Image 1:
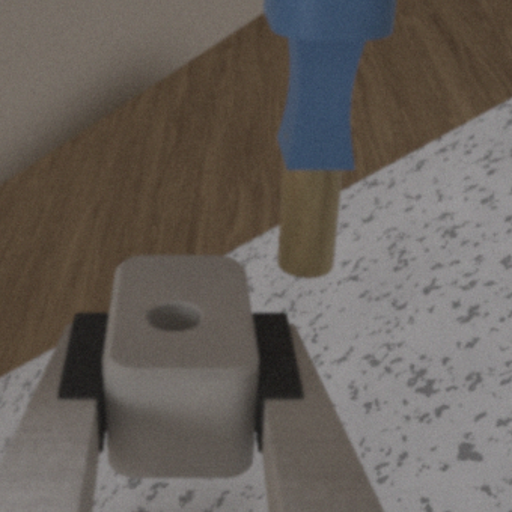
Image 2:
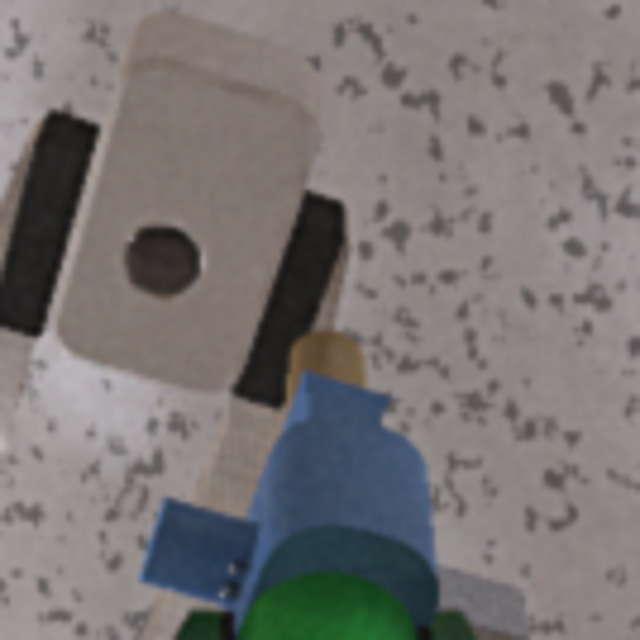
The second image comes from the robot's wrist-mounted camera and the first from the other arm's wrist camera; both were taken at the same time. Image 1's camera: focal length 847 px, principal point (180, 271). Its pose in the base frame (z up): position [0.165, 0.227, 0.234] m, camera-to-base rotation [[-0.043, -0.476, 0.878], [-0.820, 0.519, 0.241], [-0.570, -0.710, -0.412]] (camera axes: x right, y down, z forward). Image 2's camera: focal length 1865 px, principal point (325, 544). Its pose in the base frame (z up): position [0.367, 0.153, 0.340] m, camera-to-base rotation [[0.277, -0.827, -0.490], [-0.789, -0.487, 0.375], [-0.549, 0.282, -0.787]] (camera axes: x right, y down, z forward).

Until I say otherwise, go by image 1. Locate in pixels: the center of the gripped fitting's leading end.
(305, 265)
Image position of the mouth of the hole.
(174, 315)
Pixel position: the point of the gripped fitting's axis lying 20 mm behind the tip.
(314, 144)
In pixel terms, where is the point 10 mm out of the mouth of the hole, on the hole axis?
(174, 261)
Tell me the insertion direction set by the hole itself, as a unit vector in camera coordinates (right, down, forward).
[0.00, 0.88, 0.48]
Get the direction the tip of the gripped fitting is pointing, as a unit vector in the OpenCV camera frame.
[0.00, 0.88, 0.48]
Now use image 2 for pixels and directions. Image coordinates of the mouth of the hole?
(162, 261)
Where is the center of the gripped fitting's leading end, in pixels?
(326, 363)
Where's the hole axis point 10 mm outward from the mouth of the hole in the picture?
(156, 295)
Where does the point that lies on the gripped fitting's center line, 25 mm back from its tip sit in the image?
(326, 467)
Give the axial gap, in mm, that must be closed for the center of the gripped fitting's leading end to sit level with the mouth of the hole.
10 mm
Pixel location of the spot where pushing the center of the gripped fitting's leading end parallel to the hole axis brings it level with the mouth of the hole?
(326, 326)
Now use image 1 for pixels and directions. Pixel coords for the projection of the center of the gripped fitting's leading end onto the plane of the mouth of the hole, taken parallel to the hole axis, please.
(300, 321)
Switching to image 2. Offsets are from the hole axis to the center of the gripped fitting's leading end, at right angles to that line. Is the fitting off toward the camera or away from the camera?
away from the camera
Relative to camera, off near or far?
Far
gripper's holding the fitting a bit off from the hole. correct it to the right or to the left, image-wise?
to the left
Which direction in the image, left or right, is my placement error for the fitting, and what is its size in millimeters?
Right, 20 mm
